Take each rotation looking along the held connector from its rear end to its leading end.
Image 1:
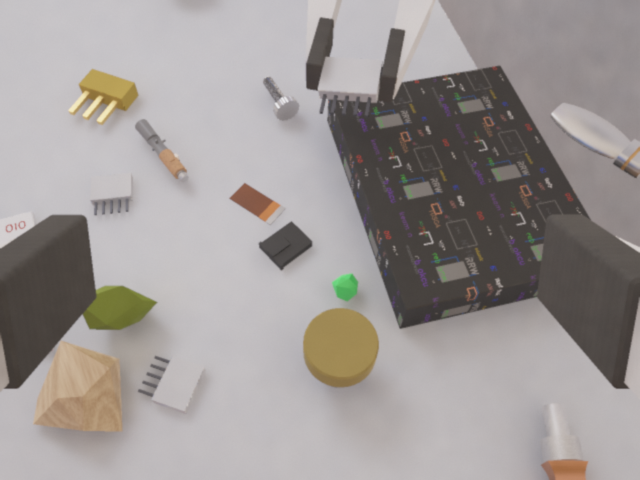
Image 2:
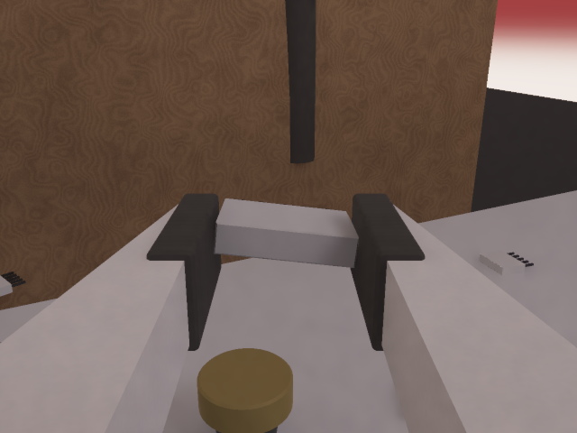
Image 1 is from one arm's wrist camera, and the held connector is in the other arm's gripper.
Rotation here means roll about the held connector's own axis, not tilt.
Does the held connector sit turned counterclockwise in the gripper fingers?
No
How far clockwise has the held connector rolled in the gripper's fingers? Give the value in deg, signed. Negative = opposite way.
6.6
